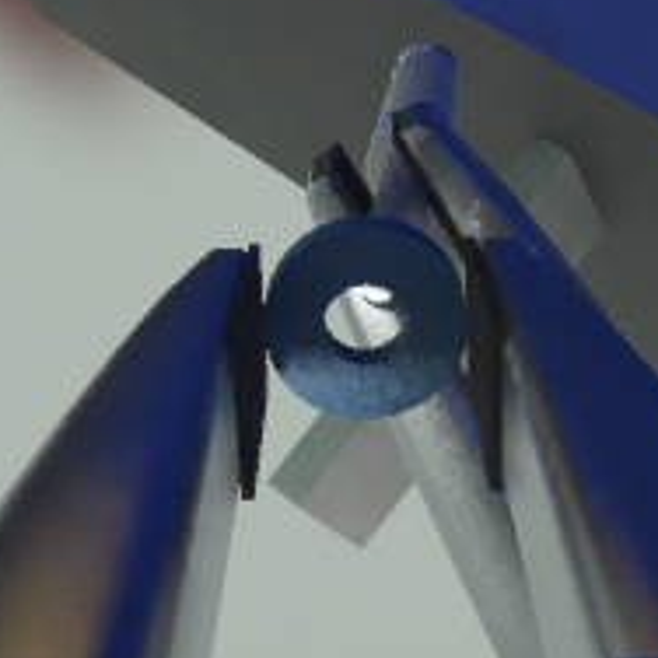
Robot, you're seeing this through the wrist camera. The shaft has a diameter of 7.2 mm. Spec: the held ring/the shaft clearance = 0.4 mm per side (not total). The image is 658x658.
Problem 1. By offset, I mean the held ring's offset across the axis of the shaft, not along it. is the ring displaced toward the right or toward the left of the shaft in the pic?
toward the left
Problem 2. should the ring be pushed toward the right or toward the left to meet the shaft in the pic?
toward the right
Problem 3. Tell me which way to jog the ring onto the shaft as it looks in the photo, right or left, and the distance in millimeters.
Right, 1.7 millimeters
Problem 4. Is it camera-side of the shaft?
No.
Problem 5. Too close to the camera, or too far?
Too far.
